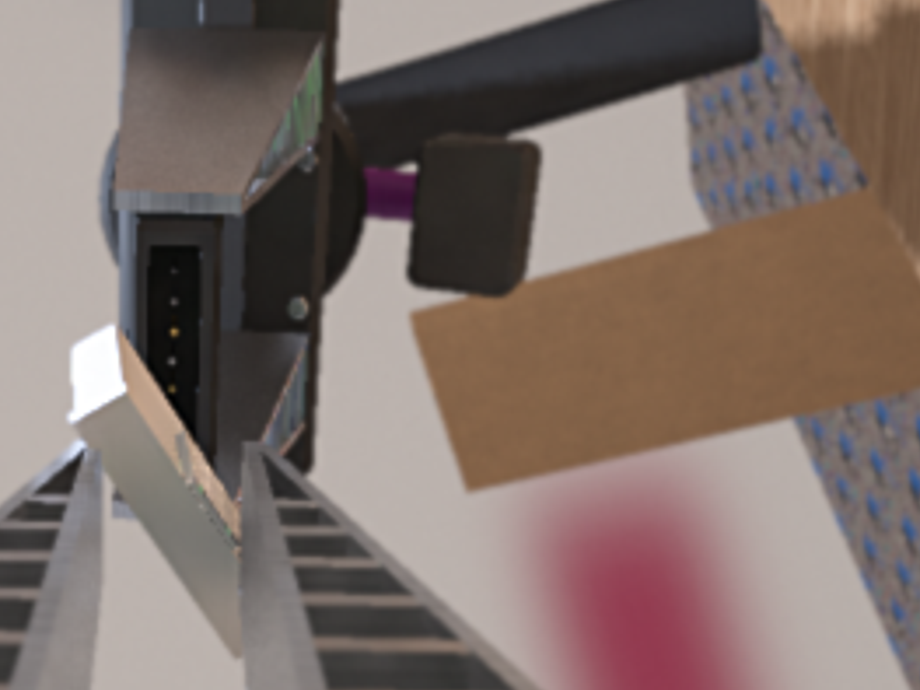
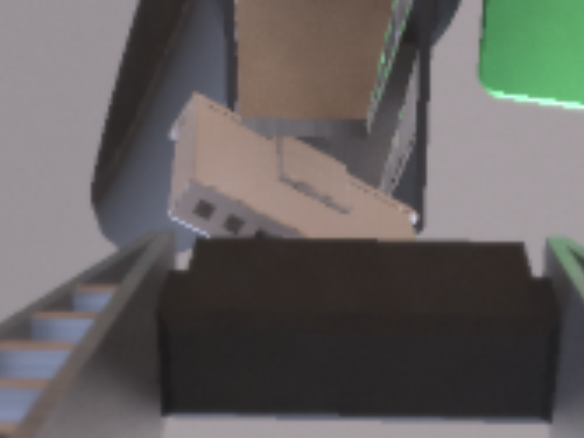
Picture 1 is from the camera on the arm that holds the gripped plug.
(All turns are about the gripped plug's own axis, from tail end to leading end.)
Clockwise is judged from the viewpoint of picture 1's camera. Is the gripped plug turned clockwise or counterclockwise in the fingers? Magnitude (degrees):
31.4° counterclockwise
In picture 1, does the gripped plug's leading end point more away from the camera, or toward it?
away
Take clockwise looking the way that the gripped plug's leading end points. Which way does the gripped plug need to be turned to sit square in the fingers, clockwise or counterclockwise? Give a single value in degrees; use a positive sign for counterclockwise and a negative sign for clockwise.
-31.4
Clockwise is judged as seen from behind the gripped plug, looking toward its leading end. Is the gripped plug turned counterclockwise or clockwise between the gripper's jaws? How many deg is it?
31.4° counterclockwise
